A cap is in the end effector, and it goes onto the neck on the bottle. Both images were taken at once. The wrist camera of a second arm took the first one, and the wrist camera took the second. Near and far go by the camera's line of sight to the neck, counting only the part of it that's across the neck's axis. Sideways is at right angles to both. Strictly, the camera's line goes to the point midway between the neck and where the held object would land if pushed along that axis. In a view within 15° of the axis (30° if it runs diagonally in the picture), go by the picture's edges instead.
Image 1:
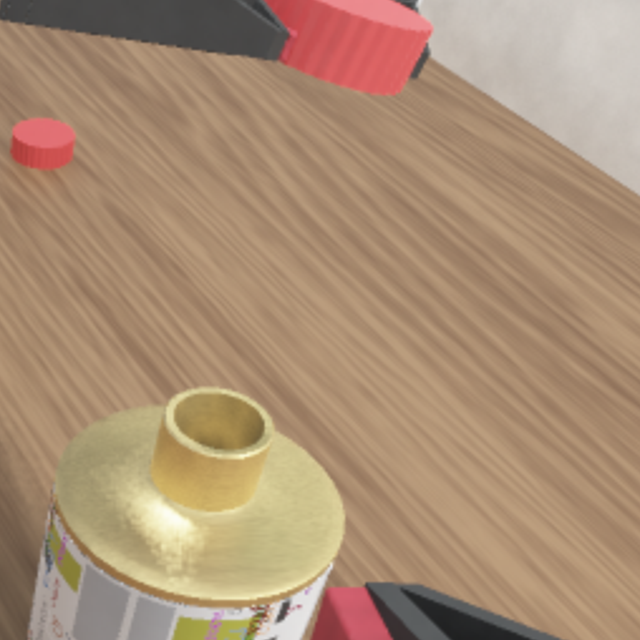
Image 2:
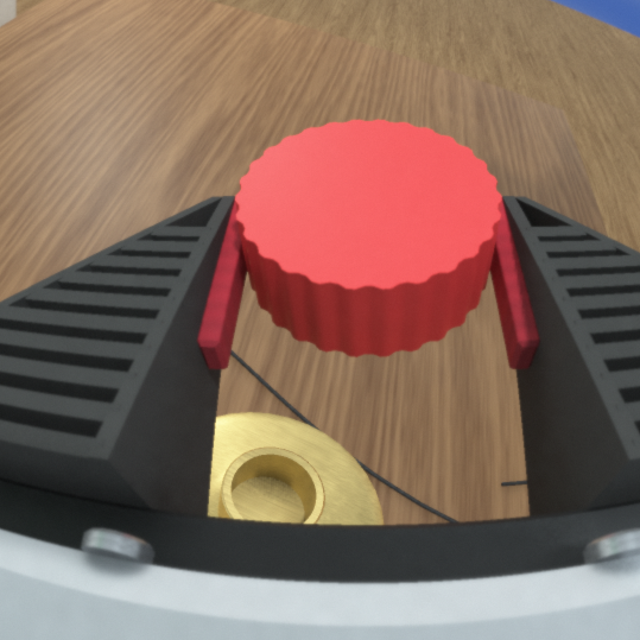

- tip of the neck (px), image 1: (219, 420)
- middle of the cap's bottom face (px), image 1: (321, 60)
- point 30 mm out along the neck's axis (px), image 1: (249, 314)
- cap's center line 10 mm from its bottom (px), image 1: (348, 5)
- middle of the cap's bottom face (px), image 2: (368, 258)
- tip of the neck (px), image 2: (273, 492)
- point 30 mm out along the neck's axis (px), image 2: (293, 444)
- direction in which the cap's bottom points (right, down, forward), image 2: [0.00, 0.79, 0.61]
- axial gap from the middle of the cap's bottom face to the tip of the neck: 86 mm
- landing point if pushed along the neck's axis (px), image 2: (273, 492)
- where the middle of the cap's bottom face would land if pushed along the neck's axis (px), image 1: (218, 419)
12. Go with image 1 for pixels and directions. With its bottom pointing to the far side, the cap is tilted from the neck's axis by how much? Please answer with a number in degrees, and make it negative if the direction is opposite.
-12
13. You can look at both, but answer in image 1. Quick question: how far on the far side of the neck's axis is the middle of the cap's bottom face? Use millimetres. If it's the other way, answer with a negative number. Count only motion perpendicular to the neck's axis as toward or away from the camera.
0
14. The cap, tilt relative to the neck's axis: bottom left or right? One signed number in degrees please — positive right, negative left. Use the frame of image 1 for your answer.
-10
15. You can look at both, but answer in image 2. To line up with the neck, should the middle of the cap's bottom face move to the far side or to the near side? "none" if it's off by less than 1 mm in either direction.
none
